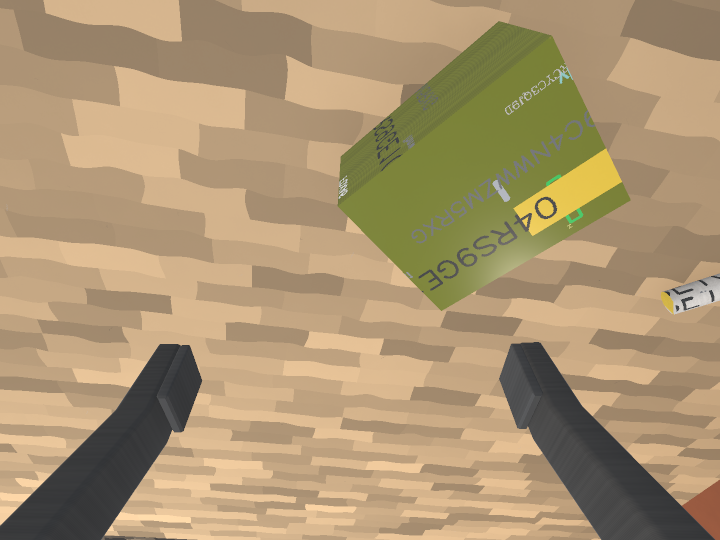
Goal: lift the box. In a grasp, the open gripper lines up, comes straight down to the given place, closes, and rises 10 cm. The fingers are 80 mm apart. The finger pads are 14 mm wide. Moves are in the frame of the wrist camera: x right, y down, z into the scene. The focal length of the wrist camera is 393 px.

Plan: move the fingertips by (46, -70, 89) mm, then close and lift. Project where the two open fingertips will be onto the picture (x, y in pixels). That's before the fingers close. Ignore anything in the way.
(367, 175) and (530, 176)

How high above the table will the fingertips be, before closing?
21 mm

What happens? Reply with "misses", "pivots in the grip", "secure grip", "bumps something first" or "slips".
bumps something first

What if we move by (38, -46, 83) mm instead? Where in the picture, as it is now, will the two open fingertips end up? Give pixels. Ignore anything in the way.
(352, 223) and (520, 224)

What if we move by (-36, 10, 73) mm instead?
(184, 347) and (364, 346)
